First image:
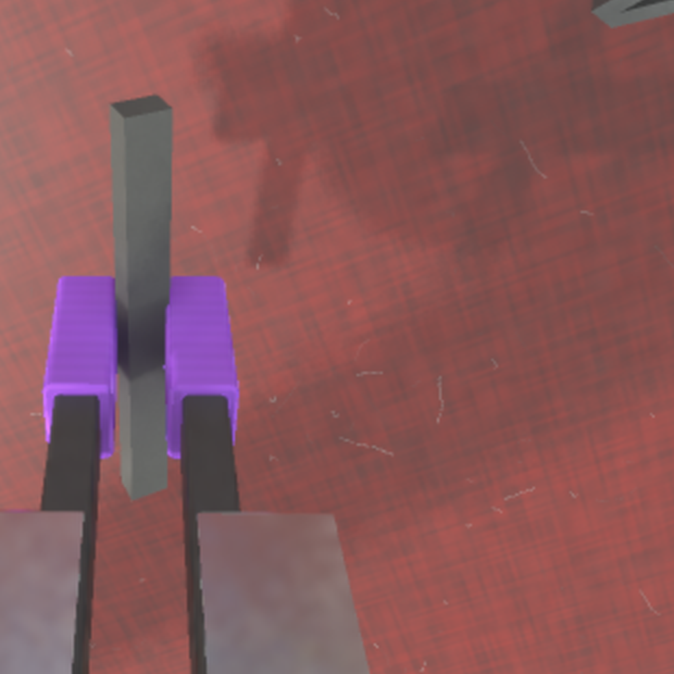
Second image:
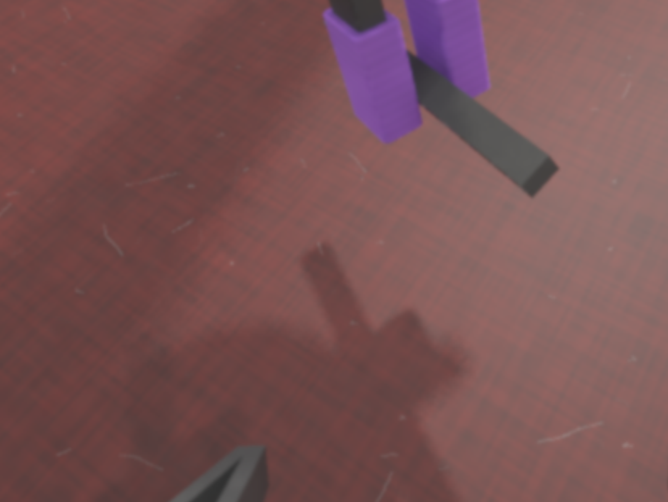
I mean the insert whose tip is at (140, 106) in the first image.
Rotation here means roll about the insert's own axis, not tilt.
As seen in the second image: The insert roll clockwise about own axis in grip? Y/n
No
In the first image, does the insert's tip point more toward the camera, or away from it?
Toward
